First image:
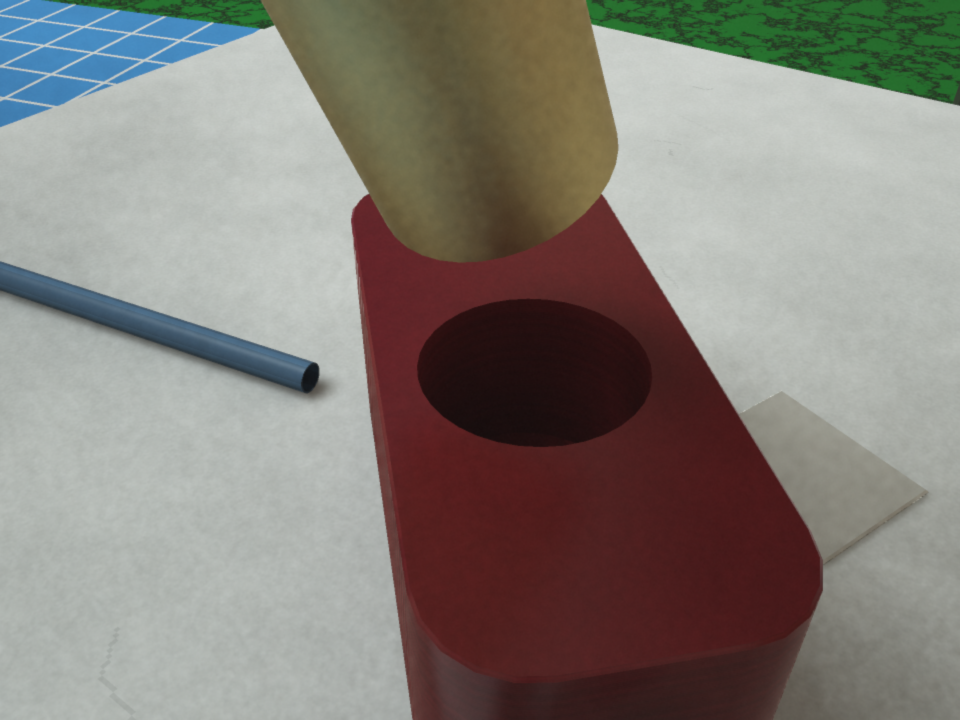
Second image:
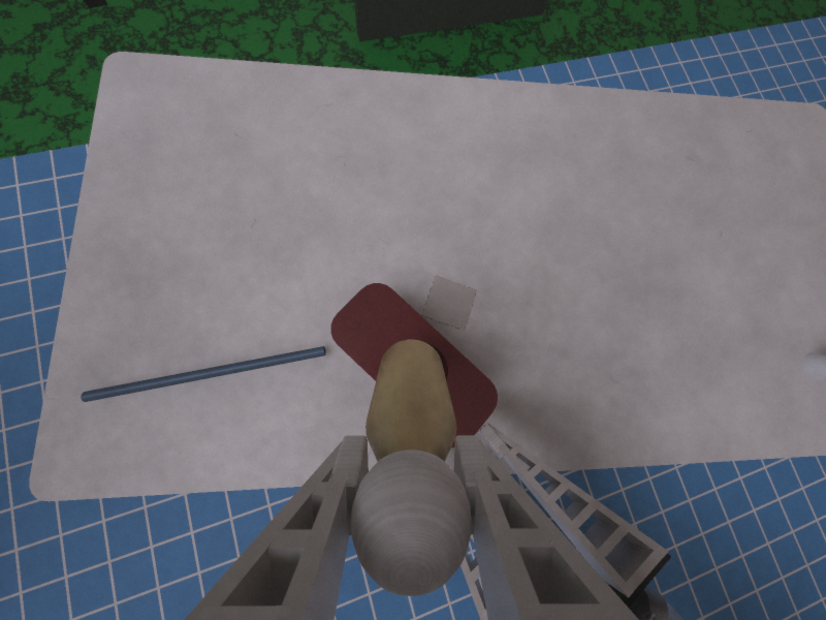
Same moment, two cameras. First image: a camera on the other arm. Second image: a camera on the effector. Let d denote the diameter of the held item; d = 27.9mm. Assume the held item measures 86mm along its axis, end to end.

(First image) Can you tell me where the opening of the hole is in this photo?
(533, 365)
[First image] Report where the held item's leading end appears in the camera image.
(496, 170)
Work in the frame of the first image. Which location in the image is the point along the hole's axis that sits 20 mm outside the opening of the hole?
(541, 225)
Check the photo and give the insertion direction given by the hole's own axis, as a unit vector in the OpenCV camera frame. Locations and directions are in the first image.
[0.00, 0.78, 0.62]
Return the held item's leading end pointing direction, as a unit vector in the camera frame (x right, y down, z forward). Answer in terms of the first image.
[0.30, 0.55, 0.78]
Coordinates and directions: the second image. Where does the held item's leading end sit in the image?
(411, 368)
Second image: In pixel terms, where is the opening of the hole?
(420, 370)
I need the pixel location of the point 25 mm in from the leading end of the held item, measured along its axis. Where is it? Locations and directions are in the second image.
(411, 397)
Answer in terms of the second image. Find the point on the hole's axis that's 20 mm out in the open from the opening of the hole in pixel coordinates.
(426, 371)
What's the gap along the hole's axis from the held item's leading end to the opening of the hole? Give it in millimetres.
23.9 mm
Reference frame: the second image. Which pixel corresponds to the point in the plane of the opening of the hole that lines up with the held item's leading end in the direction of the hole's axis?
(407, 367)
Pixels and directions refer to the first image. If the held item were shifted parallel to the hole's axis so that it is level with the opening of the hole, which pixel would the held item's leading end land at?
(494, 338)
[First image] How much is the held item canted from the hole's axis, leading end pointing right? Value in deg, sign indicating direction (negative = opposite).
17
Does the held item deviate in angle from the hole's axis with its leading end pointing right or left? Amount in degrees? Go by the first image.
right, 17°
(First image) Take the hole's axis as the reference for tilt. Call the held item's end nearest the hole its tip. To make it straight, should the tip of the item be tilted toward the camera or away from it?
The tip should be tilted 17° toward the camera.
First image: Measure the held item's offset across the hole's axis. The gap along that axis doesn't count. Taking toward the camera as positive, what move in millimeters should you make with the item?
5.4 mm
